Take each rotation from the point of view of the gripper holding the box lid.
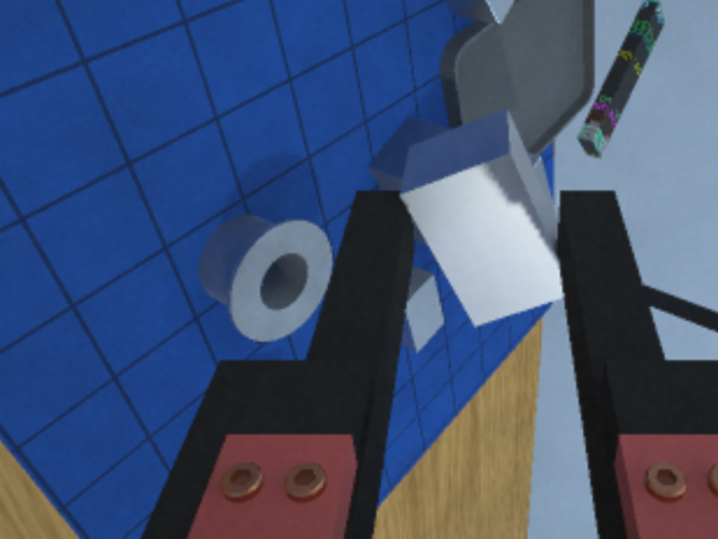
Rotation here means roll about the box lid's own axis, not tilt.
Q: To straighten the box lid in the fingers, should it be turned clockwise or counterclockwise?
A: clockwise

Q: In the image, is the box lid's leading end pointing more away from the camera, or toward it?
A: away

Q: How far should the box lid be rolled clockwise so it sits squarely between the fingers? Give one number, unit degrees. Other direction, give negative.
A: 23
